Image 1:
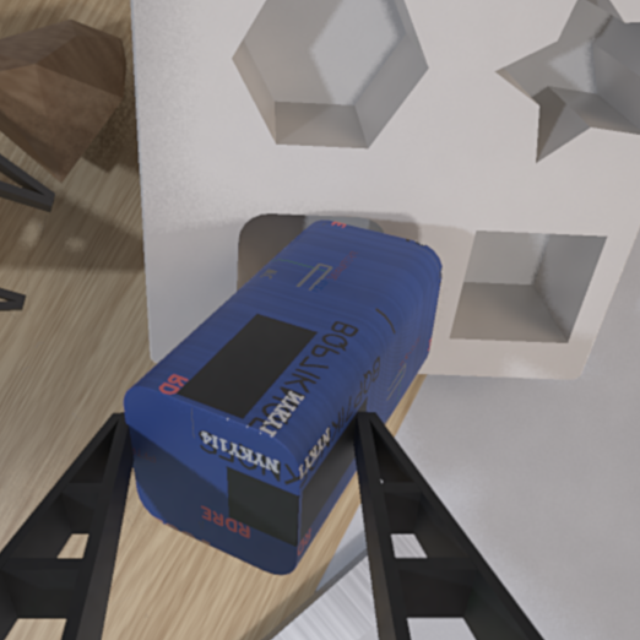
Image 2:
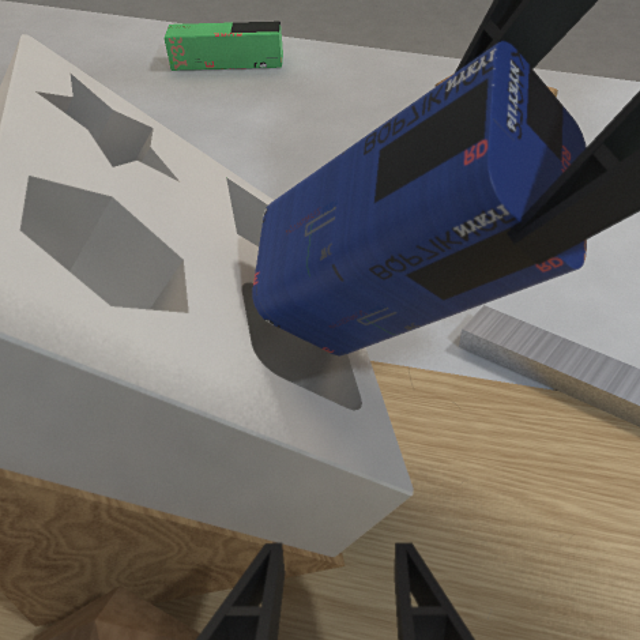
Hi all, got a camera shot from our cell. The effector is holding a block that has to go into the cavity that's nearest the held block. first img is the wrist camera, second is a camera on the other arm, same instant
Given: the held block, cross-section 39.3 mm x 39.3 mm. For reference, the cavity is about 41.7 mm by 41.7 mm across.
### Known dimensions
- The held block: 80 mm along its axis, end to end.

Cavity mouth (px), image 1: x=308, y=280
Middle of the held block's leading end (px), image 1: x=366, y=294
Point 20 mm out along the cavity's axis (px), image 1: x=312, y=319
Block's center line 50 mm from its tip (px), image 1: x=281, y=398
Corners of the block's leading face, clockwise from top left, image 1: x=305, y=214, x=447, y=248, x=426, y=372, x=301, y=333
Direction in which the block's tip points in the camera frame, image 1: [0.49, -0.52, 0.70]
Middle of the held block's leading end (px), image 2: x=310, y=281
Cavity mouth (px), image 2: x=303, y=346
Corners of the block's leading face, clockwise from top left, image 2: x=266, y=192, x=361, y=254, x=350, y=362, x=248, y=313
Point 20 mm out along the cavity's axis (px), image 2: x=344, y=299
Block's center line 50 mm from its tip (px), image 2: x=436, y=215
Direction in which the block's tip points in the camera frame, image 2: [-0.69, 0.10, 0.72]
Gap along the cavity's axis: 13 mm
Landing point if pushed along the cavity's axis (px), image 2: x=286, y=309
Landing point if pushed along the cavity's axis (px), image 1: x=362, y=271
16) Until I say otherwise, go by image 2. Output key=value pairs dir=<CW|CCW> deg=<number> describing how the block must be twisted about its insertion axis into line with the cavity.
dir=CW deg=3
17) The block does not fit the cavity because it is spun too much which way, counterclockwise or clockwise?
counterclockwise
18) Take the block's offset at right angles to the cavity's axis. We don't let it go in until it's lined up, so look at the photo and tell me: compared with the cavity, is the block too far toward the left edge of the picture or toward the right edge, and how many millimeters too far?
Toward the left edge, 11 mm
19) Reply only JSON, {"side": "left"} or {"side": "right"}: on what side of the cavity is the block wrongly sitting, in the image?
{"side": "left"}
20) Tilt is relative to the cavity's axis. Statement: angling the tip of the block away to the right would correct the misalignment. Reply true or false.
true
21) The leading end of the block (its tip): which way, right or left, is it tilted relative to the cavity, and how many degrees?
Left, 16°
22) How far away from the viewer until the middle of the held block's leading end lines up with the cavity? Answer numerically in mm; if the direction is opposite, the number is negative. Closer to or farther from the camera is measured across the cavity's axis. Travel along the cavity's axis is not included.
-11
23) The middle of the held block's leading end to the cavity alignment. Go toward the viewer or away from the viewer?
Toward
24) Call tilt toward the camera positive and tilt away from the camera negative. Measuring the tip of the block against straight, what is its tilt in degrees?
-25°
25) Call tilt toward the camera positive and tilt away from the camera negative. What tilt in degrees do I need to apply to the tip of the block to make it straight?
+25°
